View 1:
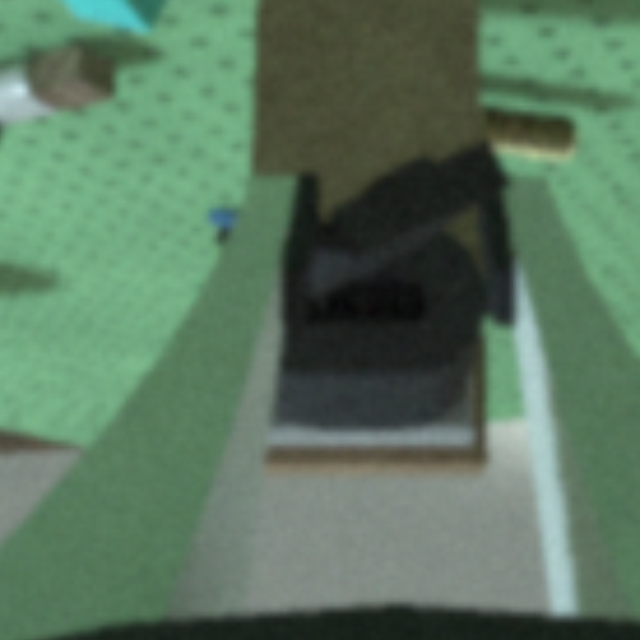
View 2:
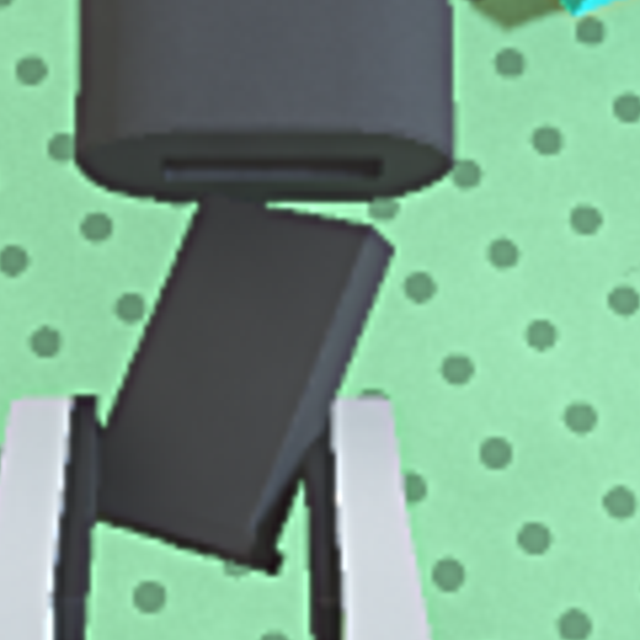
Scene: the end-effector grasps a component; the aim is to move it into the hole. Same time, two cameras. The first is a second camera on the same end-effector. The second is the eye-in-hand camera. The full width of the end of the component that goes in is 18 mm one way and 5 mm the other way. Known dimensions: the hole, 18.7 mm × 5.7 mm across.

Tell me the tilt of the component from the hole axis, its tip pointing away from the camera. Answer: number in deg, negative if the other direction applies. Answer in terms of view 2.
1
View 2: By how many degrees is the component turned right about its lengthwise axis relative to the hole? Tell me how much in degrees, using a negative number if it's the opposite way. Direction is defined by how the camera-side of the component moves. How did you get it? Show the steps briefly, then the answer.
Across its tip, its midline runs from [214, 202] to [386, 236]
Matched to the hole, that would run from [201, 182] to [395, 256]
So it's rolled about 29° left
Final answer: -29
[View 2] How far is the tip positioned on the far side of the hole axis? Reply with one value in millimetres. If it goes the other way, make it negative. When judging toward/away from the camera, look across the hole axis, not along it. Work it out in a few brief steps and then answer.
View 2: tip at [298, 219], hole at [272, 168]
View 1: tip at [330, 267], hole at [349, 299]
Let g be the gap along the axis, d the offset away from view 2's camera, and s the offset to the right in view 2
s ≈ 2.2 mm
In view 2 it looks 4.4 mm out along the axis: 0.95 g + 0.32 d = 4.4
In view 1 it looks 4.1 mm out along the axis: 0.25 g + 0.96 d + 0.12 s = 4.1
Solving: g = 3.6 mm, d = 3.1 mm
Final answer: 3.1
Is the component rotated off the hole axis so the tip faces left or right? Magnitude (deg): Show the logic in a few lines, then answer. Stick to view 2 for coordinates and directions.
Tip at [298, 219]
20 mm back along its center line: [211, 430]
If it were straight, that would be at [299, 447]
The difference has a component of 88.7 px left
At about 11.93 px/mm, that's 88.7 / 11.93 = 7.4 mm
Its back end leans asin(7.4 / 20) = 22° that way, so its tip points right
Final answer: right, 22°
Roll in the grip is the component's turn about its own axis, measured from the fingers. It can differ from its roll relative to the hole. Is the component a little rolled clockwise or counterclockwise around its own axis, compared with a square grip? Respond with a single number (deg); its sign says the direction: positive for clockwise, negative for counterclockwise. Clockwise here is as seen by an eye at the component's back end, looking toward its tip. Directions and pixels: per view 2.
-29
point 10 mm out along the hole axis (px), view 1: [346, 278]
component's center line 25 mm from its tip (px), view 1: [408, 208]
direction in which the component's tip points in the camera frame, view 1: [-0.37, 0.28, 0.88]
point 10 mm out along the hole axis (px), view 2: [272, 281]
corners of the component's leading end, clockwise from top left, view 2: [200, 189], [374, 223], [398, 249], [226, 215]
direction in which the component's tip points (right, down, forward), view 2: [0.37, -0.90, 0.24]
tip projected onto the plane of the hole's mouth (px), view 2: [297, 179]
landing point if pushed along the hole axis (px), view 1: [332, 275]
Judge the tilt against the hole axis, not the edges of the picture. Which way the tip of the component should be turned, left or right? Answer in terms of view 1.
It should be turned to the right.
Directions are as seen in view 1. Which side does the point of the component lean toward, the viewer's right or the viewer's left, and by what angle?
The viewer's left, 22°
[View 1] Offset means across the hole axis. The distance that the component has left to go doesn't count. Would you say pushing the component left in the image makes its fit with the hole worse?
Yes
